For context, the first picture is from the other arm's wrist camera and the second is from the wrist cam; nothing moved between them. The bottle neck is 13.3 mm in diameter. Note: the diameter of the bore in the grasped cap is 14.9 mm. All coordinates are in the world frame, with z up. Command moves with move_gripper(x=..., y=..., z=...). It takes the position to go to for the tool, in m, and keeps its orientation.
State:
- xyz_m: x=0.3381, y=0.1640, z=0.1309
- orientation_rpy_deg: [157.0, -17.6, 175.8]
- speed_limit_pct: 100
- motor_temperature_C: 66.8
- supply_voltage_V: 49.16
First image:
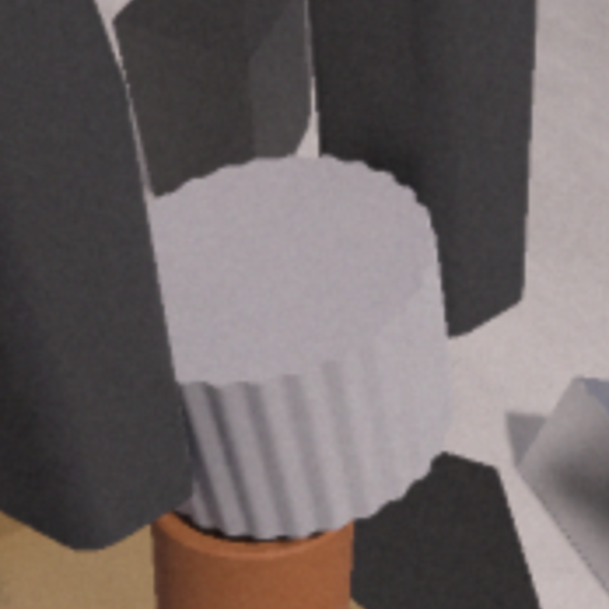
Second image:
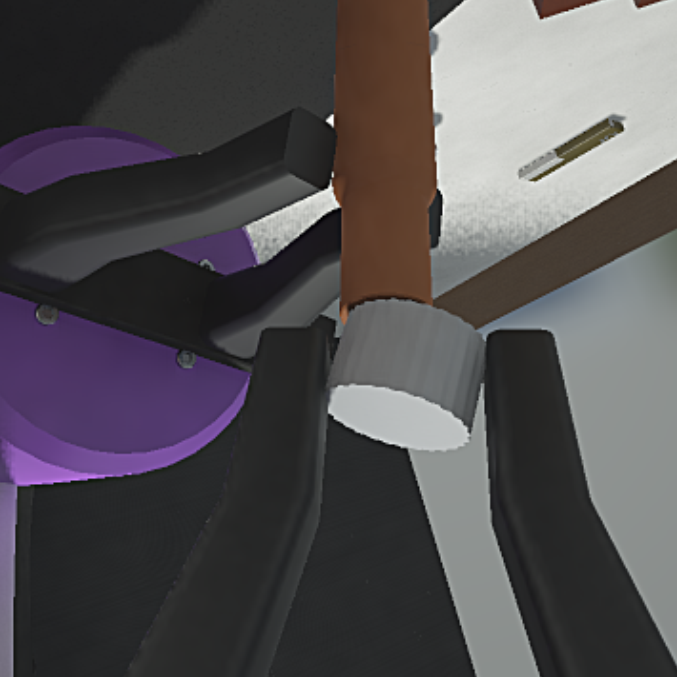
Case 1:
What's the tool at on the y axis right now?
0.1640
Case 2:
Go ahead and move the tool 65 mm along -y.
move_gripper(x=0.3381, y=0.0990, z=0.1309)
